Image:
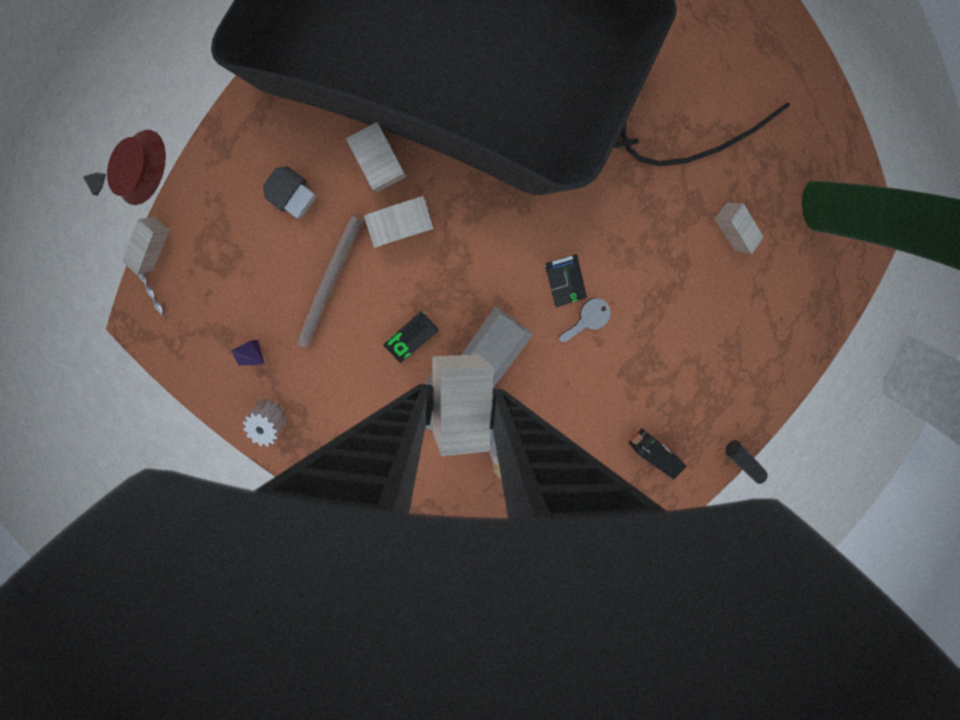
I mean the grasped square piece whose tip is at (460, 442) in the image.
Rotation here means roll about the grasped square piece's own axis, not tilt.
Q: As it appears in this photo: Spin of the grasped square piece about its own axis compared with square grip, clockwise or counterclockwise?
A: counterclockwise
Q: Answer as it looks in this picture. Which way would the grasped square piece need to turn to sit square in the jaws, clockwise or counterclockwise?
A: clockwise
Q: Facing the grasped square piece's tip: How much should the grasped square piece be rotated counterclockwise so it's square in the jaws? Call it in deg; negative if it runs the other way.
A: 13.3
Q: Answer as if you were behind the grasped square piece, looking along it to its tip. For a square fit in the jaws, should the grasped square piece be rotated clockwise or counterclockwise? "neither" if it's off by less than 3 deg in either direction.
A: clockwise
